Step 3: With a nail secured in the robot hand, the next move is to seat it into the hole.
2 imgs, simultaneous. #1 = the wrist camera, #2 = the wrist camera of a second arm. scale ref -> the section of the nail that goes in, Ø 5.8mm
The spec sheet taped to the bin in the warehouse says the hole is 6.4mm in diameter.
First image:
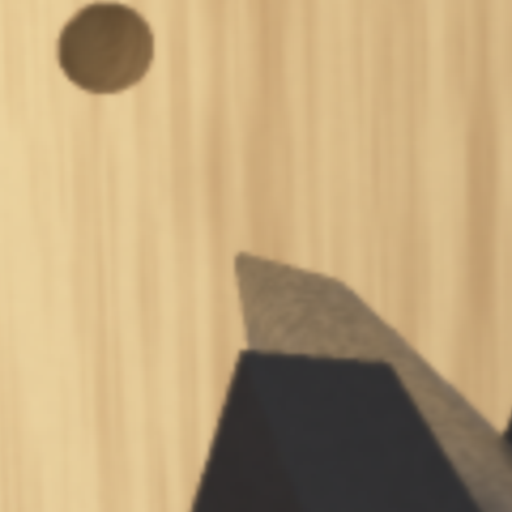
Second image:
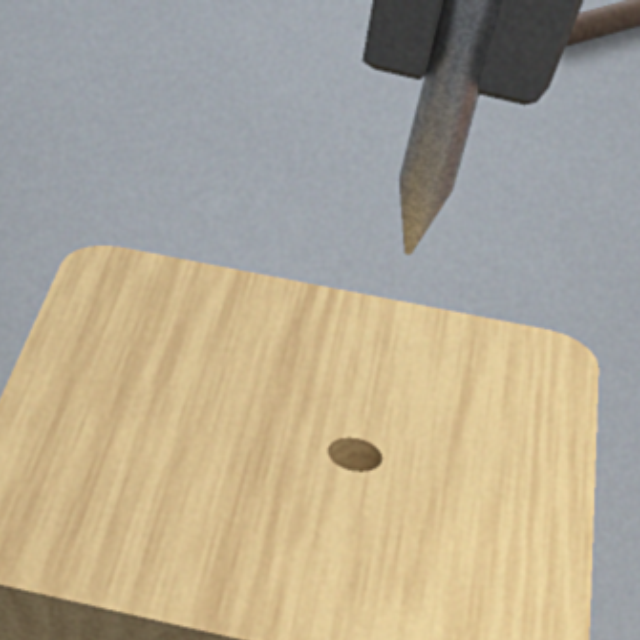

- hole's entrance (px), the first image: [105, 48]
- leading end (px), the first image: [242, 260]
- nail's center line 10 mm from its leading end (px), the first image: [319, 343]
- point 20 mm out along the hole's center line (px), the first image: [212, 152]
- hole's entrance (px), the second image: [355, 454]
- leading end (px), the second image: [408, 252]
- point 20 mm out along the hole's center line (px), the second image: [390, 311]
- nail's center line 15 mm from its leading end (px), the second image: [440, 130]
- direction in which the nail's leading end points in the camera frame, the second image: [-0.06, 0.73, 0.68]
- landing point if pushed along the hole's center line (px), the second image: [362, 435]
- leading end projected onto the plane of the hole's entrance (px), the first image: [101, 106]
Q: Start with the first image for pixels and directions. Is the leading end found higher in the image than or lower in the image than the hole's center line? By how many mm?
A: 4.0 mm lower
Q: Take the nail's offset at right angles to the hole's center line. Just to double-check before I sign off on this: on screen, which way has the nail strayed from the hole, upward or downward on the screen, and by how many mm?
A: Downward, 4.0 mm
